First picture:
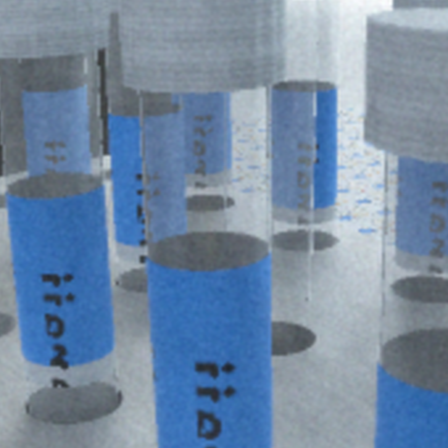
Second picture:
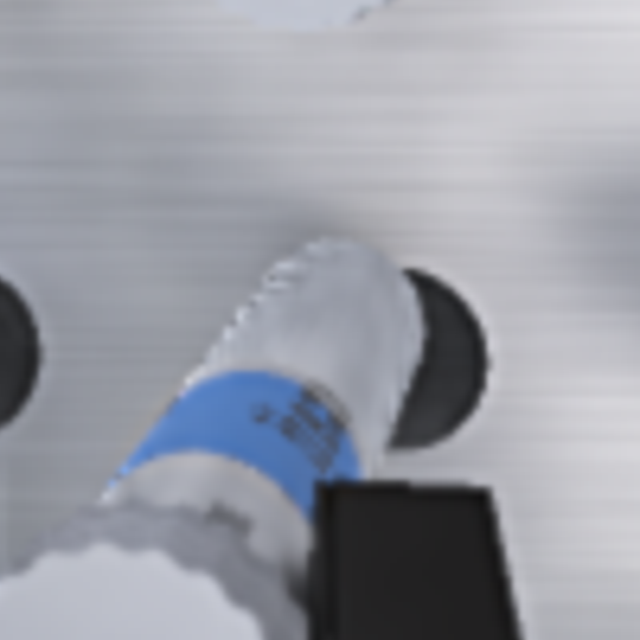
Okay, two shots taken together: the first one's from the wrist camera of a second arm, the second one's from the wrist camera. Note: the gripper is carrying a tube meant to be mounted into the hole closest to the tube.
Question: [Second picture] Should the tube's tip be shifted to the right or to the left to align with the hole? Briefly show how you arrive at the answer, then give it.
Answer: Leading end at (339, 324), hole at (398, 359)
Gap along the axis ≈ 7.4 mm
Pushed straight in, it lands at (351, 311)
Its miss has a component of 46.3 px to the left
Scale that way ≈ 13.9 px/mm
Offset = 46.3 / 13.9 = 3.3 mm
Final answer: Right
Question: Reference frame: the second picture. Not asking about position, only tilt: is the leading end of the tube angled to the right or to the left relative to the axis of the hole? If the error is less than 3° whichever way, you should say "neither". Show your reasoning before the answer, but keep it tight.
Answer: Leading end at (339, 324)
50 mm back along its center line: (253, 479)
If it were straight, that would be at (238, 439)
The difference has a component of 14.6 px to the right
At about 18.13 px/mm, that's 14.6 / 18.13 = 0.8 mm
Its back end leans asin(0.8 / 50) = 1° that way, so its leading end points to the left
Final answer: neither
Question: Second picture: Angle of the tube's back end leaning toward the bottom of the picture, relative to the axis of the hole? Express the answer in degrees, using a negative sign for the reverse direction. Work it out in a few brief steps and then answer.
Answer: Leading end at (339, 324)
50 mm back along its center line: (253, 479)
If it were straight, that would be at (238, 439)
The difference has a component of 39.3 px toward the bottom of the picture
At about 18.83 px/mm, that's 39.3 / 18.83 = 2.1 mm
Its back end leans asin(2.1 / 50) = 2° that way, so its leading end points toward the top of the picture
Final answer: 2
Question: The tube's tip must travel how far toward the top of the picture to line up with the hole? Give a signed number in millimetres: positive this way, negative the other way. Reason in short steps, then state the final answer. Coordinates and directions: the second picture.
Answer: Leading end at (339, 324), hole at (398, 359)
Gap along the axis ≈ 7.4 mm
Pushed straight in, it lands at (351, 311)
Its miss has a component of 46.2 px toward the top of the picture
Scale that way ≈ 14.26 px/mm
Offset = 46.2 / 14.26 = 3.2 mm
Final answer: -3.2
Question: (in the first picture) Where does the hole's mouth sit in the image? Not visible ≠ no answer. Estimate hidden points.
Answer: (271, 338)
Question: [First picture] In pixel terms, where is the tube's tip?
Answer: (267, 301)
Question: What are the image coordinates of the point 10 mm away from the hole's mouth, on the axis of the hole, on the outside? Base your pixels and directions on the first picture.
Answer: (271, 273)
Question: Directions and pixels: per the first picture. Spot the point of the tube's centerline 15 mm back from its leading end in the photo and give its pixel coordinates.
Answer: (268, 196)
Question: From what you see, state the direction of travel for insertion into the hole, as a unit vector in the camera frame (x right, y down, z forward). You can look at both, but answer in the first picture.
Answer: [0.00, 0.90, 0.44]
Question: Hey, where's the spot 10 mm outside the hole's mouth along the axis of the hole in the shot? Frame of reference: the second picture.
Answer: (384, 378)
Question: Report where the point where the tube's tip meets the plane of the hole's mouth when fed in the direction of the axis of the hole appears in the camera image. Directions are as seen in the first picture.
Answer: (267, 351)
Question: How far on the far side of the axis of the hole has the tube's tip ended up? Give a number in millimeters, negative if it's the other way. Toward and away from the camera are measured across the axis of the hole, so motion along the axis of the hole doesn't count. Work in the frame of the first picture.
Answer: -4.6
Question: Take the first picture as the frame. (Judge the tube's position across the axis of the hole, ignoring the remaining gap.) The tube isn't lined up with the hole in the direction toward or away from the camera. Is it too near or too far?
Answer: Too near
